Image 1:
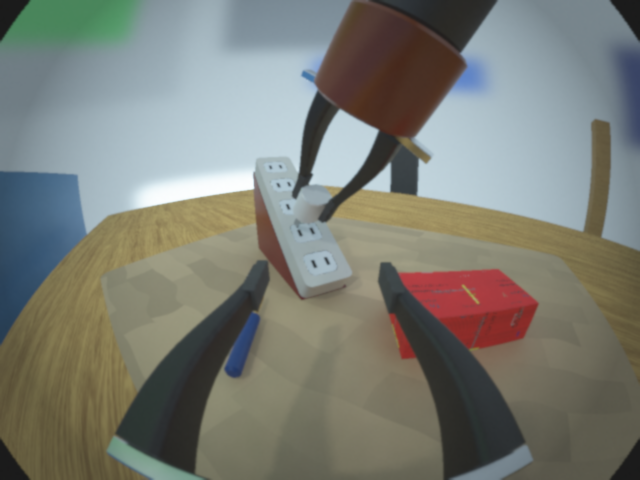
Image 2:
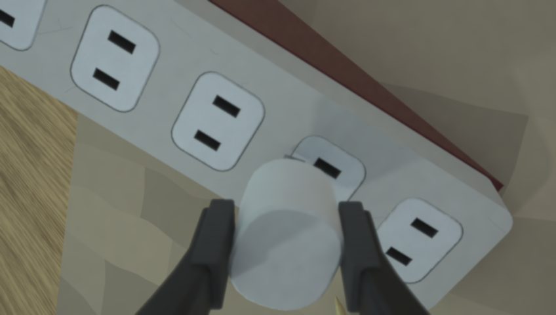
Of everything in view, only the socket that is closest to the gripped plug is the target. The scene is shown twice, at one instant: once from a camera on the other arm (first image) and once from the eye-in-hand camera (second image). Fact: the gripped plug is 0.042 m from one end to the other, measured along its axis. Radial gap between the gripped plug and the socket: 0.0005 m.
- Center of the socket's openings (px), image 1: [306, 231]
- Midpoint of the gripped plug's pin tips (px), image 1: [301, 223]
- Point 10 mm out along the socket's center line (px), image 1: [308, 224]
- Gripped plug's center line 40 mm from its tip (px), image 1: [316, 195]
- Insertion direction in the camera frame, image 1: [-0.26, 0.61, 0.75]
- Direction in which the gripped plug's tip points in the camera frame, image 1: [-0.36, 0.53, 0.77]
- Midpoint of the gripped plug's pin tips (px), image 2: [286, 177]
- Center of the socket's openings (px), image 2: [315, 184]
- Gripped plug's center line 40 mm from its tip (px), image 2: [285, 256]
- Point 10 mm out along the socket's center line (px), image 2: [312, 199]
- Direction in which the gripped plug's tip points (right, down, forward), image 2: [0.02, -0.39, 0.92]
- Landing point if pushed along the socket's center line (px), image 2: [287, 174]
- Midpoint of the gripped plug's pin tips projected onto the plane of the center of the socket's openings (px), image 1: [300, 225]
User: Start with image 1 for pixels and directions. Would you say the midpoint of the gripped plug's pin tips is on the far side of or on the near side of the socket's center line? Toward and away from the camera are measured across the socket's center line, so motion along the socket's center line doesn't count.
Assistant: Far side
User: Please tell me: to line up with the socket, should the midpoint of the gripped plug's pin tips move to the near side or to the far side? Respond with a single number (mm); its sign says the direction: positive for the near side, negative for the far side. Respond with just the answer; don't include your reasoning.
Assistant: 6.0
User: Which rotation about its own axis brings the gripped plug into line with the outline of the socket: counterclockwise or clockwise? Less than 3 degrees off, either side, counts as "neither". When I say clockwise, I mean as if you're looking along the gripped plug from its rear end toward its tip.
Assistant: Clockwise
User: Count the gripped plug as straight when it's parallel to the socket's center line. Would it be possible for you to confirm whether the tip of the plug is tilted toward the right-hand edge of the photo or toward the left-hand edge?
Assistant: It is tilted toward the left-hand edge.
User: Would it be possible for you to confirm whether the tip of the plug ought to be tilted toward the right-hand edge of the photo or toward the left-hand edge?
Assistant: It ought to be tilted toward the right-hand edge.
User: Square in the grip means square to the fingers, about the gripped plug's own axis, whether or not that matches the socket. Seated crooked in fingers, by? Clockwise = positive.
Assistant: +19°
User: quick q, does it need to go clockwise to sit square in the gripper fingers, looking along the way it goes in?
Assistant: no
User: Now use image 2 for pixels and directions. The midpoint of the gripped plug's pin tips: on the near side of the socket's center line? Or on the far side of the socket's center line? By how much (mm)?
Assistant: Near side, 0.8 mm
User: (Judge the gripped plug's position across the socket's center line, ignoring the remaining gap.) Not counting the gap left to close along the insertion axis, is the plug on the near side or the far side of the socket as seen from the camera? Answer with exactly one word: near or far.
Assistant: near
